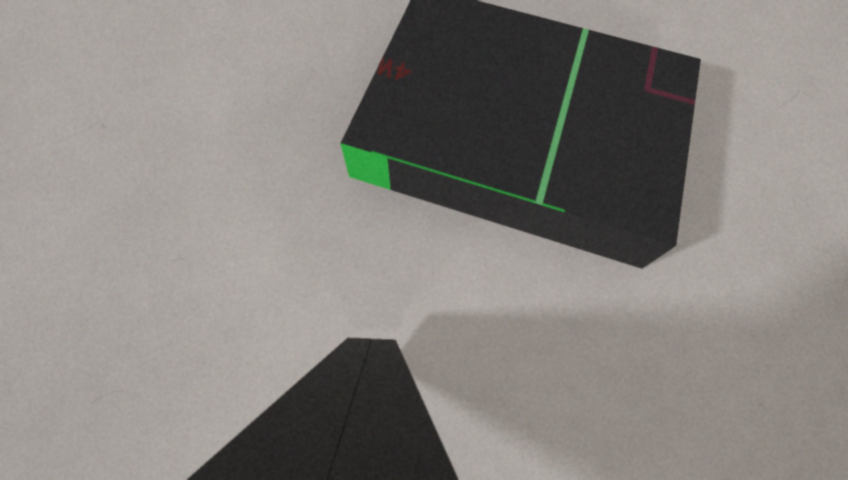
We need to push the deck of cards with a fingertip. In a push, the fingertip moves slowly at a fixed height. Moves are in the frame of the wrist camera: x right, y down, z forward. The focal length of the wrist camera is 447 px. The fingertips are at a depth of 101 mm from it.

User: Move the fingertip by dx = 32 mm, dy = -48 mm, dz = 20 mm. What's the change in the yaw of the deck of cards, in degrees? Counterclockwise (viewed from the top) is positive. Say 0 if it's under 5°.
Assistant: 0

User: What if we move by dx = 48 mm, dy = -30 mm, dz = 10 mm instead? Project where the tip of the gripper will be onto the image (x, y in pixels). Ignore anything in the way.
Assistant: (571, 224)
